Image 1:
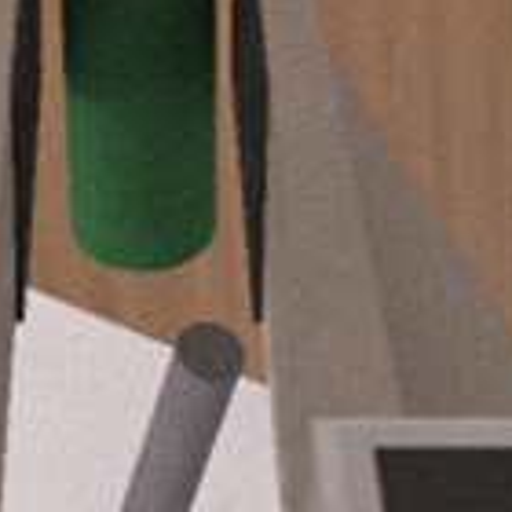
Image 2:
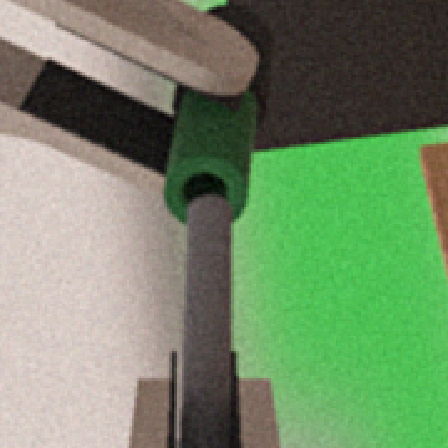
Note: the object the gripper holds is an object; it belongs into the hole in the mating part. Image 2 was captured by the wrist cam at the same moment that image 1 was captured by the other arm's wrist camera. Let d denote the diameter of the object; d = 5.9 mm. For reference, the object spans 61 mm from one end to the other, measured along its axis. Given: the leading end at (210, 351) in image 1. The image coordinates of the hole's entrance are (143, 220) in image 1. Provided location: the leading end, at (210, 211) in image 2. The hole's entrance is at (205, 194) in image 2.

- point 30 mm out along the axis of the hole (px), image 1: (149, 499)
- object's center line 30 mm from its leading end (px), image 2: (205, 401)
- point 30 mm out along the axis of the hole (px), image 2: (185, 318)
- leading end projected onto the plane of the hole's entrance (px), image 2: (217, 162)
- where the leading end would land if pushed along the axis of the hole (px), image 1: (210, 224)

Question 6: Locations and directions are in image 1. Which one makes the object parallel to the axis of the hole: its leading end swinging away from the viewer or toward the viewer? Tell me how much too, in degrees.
away, 9°

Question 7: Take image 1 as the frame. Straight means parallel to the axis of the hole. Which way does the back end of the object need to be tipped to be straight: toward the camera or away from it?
The back end needs to be tipped toward the camera.

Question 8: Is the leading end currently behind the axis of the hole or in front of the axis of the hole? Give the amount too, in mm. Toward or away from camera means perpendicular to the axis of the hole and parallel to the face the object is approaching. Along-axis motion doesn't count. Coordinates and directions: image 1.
in front, 0.5 mm

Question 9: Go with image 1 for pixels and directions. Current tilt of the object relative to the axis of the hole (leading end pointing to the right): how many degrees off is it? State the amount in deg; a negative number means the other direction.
+13

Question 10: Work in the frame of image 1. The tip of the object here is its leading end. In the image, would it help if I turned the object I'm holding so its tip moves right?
No

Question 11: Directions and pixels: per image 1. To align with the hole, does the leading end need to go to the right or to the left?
left

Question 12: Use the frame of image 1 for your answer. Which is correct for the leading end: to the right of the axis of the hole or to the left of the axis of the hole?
right

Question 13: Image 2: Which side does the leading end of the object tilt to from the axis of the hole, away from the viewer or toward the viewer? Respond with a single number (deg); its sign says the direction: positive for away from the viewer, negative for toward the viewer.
-15

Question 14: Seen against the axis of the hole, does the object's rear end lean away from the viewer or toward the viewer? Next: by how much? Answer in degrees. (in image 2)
away, 15°
